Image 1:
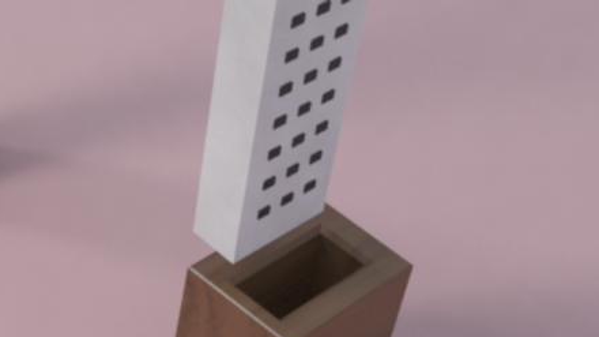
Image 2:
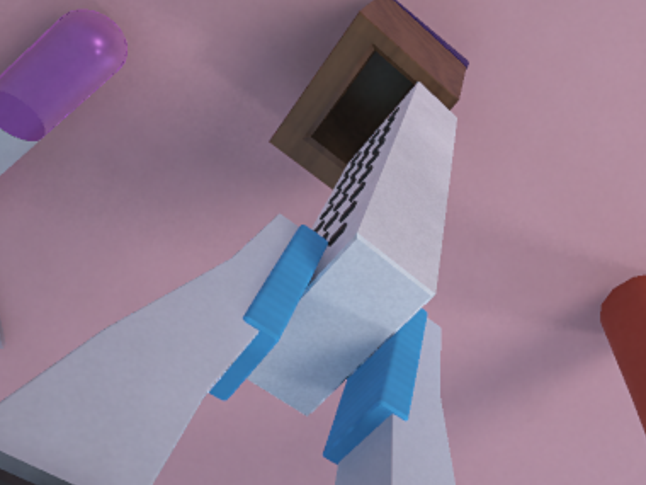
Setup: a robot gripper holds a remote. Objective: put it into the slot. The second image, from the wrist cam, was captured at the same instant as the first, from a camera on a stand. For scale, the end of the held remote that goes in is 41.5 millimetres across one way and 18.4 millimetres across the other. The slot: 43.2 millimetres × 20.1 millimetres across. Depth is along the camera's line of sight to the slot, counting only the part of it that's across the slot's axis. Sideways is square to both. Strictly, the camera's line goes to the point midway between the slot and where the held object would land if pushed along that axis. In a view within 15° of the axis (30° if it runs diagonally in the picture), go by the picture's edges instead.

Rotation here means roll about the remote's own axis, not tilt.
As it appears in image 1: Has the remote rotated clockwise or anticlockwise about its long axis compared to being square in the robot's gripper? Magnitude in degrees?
clockwise, 2°
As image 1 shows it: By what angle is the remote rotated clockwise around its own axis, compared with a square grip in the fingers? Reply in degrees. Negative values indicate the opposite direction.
2
